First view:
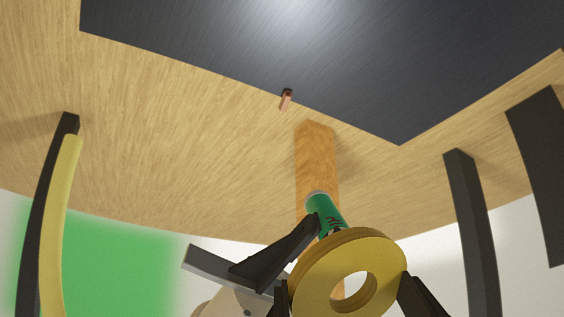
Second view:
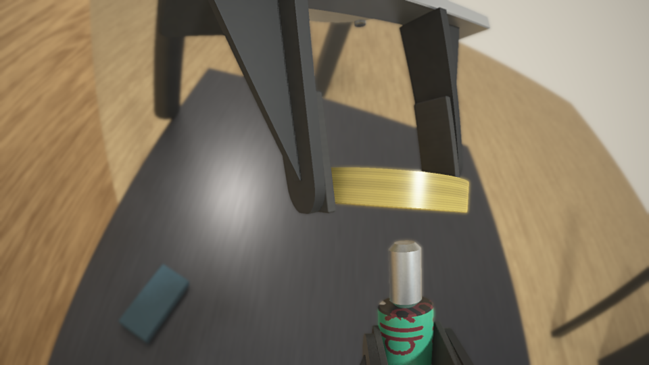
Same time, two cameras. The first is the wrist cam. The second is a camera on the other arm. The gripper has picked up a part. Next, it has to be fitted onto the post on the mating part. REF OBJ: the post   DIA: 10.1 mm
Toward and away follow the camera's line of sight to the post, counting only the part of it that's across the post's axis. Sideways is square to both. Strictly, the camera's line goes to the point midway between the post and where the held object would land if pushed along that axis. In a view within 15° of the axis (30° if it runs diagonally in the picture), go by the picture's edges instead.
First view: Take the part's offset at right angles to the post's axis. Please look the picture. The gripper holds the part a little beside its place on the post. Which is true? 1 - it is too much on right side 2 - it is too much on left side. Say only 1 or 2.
2
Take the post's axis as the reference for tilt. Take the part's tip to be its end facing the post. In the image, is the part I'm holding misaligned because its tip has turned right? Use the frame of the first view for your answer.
No
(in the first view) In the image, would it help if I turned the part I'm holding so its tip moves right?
Yes
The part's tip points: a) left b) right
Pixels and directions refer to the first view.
a
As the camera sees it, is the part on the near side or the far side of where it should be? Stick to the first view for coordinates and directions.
the near side
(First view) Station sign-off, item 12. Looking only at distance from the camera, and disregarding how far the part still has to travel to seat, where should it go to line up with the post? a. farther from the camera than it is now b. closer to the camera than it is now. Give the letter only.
a
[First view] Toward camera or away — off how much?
4.0 mm toward the camera.
